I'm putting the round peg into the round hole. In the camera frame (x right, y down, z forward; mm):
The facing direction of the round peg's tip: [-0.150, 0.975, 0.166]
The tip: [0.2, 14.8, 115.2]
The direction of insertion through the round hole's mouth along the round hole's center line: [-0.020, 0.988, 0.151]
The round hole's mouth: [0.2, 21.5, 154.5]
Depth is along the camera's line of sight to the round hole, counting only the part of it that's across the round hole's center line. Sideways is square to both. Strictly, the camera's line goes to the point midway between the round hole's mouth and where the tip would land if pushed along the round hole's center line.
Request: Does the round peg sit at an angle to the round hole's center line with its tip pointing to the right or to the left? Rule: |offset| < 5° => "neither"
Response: left
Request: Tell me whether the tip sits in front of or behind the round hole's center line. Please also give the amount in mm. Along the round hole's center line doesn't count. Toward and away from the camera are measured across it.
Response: in front, 37.8 mm
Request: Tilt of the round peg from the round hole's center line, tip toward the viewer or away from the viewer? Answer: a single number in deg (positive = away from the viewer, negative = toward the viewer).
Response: 0.9
